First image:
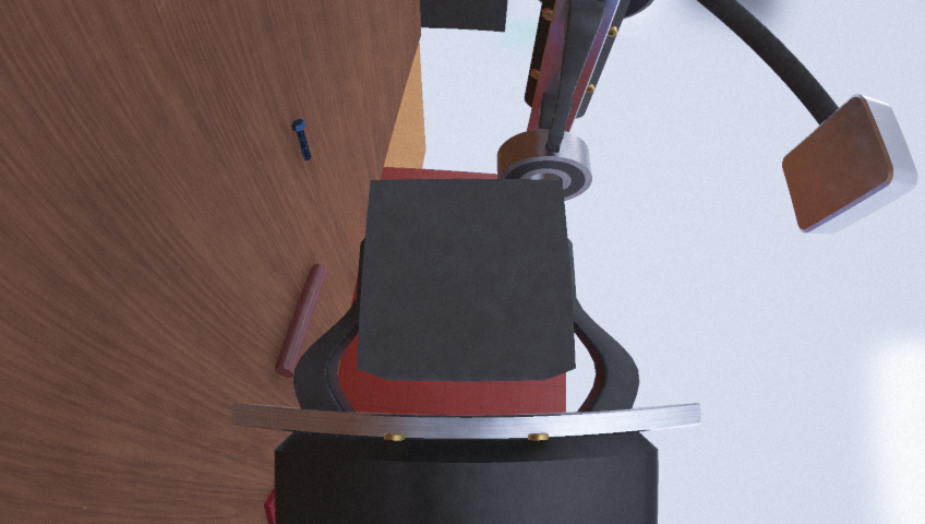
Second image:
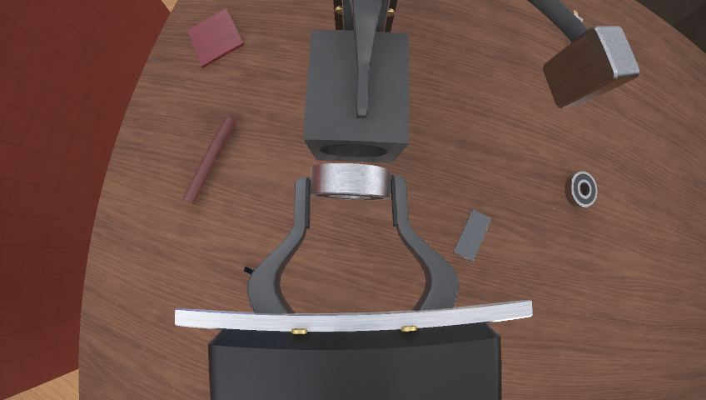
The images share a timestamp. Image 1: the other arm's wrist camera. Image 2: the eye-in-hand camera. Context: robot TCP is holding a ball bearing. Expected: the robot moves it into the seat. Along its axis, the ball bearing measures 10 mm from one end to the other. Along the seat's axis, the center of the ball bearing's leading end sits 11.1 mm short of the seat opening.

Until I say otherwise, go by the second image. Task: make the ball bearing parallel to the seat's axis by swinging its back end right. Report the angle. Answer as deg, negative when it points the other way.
1

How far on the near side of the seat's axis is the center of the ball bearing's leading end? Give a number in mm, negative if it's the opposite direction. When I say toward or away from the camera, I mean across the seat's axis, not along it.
21

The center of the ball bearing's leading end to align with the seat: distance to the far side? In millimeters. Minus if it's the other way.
21

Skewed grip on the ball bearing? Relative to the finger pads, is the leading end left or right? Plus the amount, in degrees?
right, 4 deg

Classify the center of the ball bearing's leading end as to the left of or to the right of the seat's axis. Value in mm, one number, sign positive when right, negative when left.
-1

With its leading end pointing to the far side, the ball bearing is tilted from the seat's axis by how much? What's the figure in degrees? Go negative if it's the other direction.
1
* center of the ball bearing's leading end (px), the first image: [544, 182]
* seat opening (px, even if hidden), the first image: [479, 213]
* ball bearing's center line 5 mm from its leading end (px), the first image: [544, 168]
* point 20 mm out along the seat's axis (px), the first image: [478, 156]
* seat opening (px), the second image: [353, 151]
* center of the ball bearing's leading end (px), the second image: [351, 170]
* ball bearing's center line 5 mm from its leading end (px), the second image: [350, 183]
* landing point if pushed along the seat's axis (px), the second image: [352, 141]
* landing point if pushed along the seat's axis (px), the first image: [547, 214]
